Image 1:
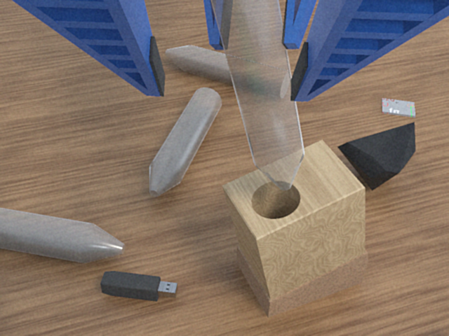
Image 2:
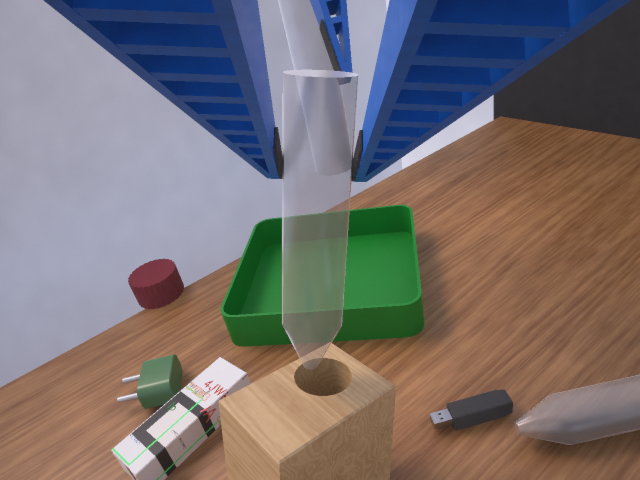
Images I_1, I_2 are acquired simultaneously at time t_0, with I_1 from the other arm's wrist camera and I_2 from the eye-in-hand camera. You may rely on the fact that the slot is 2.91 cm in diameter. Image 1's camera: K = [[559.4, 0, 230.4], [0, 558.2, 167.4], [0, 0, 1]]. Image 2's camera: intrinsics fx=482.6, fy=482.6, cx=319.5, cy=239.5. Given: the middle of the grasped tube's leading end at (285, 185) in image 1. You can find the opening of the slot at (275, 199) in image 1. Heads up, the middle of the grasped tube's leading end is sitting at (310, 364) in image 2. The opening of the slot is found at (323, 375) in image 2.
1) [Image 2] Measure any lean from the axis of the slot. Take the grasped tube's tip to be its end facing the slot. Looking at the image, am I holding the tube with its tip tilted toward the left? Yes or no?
Yes
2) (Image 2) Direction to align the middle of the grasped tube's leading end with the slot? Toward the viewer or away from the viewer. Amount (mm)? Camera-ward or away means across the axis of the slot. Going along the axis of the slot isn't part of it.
3 mm away
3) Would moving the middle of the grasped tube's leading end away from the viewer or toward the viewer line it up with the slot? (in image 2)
away
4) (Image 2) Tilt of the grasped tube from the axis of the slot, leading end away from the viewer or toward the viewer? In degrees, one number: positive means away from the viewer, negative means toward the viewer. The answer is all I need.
1
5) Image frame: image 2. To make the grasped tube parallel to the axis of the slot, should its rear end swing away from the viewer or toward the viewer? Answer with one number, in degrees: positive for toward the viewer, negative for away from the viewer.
-1
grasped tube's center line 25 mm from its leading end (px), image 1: (278, 155)
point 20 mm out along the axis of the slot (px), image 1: (271, 176)
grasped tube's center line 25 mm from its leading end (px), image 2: (312, 321)
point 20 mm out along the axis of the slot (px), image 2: (322, 342)
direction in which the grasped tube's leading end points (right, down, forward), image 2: [-0.04, 0.91, 0.41]
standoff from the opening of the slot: 9 mm
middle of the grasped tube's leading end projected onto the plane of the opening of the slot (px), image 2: (310, 380)
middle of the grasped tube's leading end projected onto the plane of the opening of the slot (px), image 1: (286, 196)
